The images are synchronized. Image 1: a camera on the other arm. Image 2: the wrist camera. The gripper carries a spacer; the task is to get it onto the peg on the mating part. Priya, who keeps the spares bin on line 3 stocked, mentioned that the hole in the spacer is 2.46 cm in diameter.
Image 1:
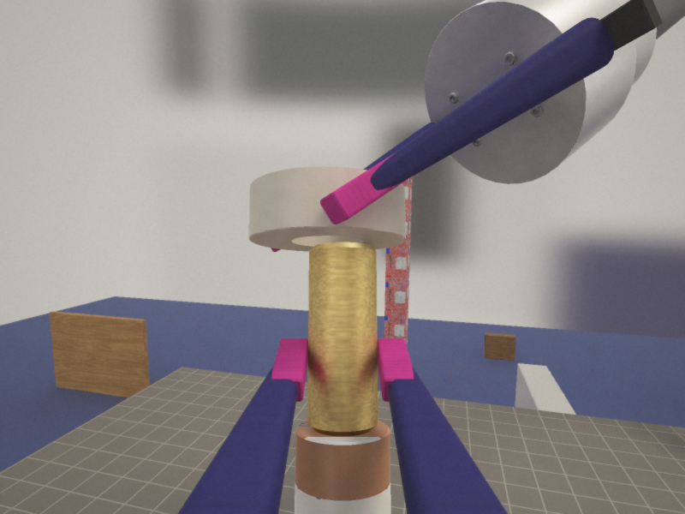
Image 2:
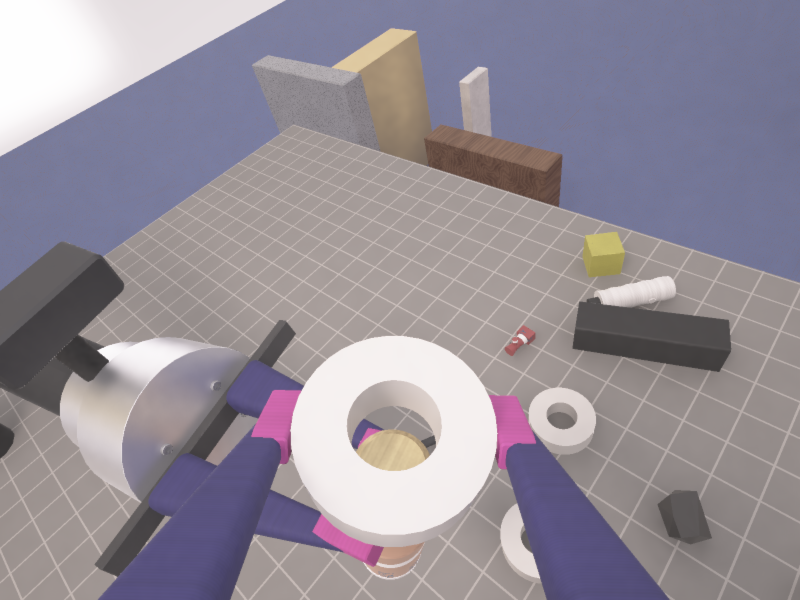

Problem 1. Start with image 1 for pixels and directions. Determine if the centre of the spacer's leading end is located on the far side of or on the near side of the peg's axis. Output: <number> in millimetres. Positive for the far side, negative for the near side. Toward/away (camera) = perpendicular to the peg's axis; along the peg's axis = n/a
-1.9

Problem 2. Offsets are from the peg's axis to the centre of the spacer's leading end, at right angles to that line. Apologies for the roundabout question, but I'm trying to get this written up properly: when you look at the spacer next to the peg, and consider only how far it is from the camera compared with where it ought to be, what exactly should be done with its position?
Move it farther from the camera
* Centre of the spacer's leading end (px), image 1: (327,241)
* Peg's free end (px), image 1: (342,246)
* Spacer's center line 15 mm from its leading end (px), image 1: (327,199)
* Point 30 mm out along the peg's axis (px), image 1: (342,162)
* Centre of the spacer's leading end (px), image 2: (393,445)
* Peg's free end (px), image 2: (392,466)
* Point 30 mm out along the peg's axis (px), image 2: (392,427)
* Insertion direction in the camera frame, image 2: [-0.02, 0.57, 0.82]
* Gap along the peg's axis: 1.3 mm
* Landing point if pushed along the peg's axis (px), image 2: (393,447)
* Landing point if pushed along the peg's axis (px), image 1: (327,245)
